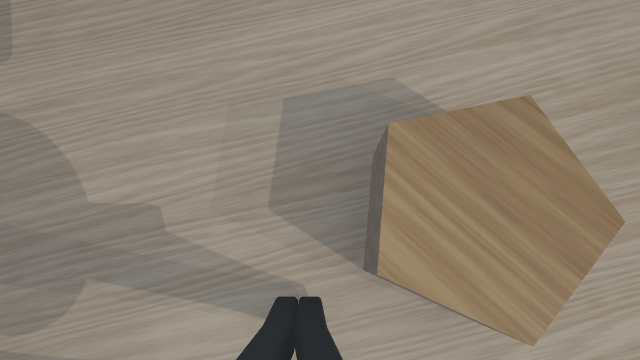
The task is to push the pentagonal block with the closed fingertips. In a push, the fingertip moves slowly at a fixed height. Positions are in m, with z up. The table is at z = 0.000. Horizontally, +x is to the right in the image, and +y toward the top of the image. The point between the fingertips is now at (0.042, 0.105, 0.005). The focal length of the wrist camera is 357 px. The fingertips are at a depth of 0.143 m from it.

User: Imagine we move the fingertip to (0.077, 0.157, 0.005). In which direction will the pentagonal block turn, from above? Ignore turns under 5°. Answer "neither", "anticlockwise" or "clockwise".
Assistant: clockwise

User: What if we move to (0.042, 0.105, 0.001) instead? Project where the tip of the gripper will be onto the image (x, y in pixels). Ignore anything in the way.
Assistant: (299, 310)

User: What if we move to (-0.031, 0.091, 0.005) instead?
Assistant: (112, 350)

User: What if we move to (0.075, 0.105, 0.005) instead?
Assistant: (380, 311)
